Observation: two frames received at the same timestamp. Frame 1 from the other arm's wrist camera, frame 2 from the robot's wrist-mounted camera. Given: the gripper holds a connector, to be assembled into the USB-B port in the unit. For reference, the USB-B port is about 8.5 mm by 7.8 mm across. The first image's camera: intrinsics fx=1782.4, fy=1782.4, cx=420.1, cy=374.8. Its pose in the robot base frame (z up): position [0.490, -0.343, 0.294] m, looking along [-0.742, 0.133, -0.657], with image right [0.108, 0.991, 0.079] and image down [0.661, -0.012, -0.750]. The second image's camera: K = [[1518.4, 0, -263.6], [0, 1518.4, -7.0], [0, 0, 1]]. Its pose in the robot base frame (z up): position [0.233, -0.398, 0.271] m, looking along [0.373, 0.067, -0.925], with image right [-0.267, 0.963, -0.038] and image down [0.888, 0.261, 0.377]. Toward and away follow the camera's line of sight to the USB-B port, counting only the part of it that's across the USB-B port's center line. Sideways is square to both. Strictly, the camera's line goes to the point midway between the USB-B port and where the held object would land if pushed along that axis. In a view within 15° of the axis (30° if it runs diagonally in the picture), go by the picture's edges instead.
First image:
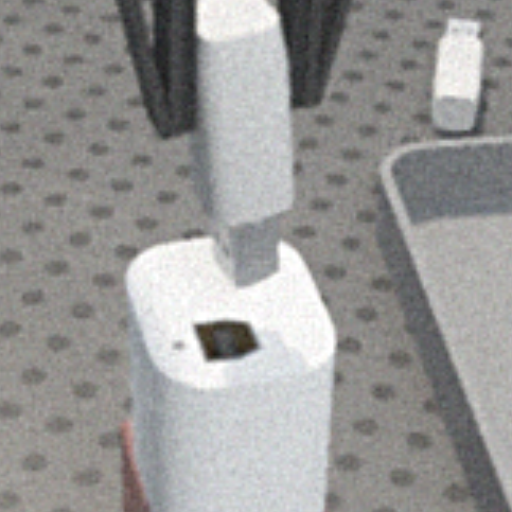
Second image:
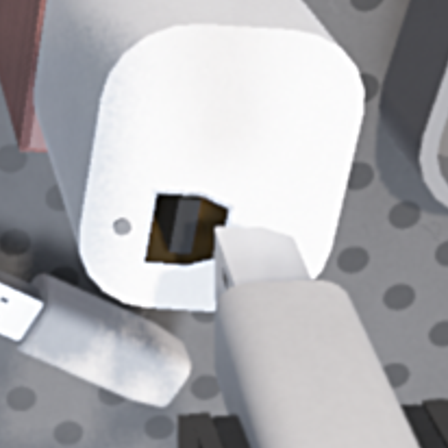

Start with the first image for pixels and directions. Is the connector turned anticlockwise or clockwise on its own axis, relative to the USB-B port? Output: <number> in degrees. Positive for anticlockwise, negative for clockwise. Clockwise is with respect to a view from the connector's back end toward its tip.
9
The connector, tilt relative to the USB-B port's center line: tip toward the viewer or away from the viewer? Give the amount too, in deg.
Away, 1°
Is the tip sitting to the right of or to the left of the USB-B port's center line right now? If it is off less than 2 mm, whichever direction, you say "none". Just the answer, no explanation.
Right
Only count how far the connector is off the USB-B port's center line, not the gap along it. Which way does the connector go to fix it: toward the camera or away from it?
Toward the camera, 3.5 mm.
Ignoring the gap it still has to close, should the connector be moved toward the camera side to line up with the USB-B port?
Yes
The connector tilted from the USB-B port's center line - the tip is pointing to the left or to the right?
Right
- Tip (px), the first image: [248, 268]
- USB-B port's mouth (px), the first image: [226, 339]
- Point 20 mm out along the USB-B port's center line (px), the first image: [228, 222]
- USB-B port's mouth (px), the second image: [187, 230]
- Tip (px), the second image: [253, 261]
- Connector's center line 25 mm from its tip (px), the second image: [315, 425]
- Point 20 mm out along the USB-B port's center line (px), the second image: [239, 345]
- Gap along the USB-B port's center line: 9.7 mm
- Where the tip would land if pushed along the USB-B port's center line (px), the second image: [227, 210]
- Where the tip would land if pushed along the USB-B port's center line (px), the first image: [247, 323]
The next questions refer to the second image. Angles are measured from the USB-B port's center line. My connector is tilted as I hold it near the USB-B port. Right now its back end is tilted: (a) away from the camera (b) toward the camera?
b
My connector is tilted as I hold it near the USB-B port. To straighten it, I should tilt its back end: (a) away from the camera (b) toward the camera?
a
